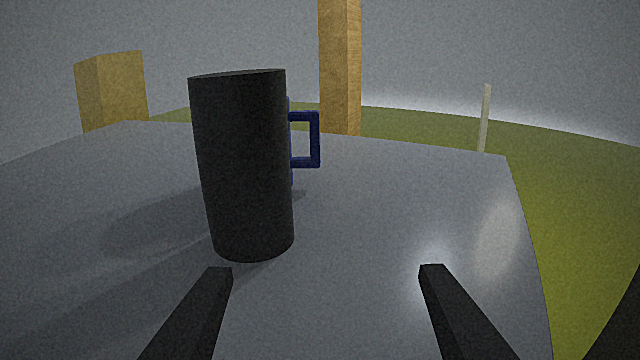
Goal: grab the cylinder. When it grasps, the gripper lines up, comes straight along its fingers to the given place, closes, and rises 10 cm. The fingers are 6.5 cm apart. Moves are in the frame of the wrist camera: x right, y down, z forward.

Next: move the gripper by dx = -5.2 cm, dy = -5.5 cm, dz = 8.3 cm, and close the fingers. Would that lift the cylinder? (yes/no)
yes

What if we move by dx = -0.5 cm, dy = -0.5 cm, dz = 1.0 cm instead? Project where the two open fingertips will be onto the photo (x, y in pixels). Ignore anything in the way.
(226, 254) and (399, 252)

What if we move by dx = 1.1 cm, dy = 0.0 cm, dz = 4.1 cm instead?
(279, 249) and (416, 246)

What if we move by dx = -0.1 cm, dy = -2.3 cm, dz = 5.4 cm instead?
(257, 199) and (385, 197)
